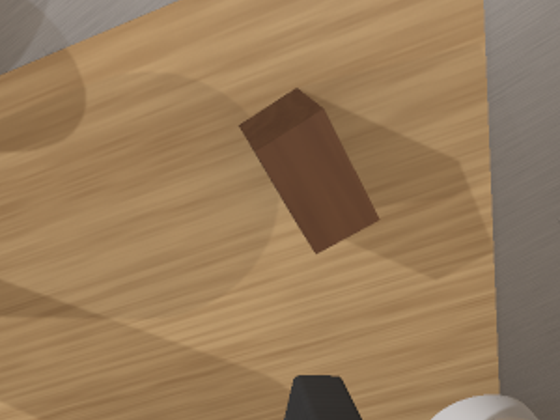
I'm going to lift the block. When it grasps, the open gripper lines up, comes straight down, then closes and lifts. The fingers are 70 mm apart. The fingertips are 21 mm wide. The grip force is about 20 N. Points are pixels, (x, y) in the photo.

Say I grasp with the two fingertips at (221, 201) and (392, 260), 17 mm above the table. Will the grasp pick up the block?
No
